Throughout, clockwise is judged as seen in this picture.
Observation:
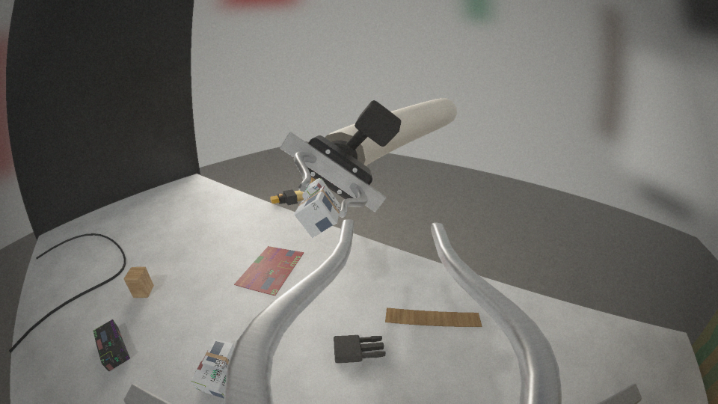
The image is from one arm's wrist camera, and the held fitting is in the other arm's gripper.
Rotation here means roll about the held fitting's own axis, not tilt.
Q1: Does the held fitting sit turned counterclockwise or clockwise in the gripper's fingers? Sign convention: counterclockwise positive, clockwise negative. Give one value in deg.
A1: -21
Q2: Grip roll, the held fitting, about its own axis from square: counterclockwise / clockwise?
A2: clockwise
